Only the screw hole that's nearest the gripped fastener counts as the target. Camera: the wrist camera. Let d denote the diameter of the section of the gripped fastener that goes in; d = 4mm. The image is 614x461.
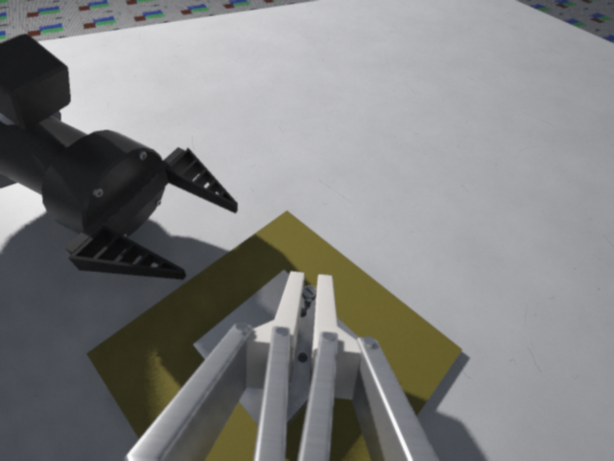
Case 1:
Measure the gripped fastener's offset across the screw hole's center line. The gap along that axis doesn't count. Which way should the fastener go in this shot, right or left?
It should go left.
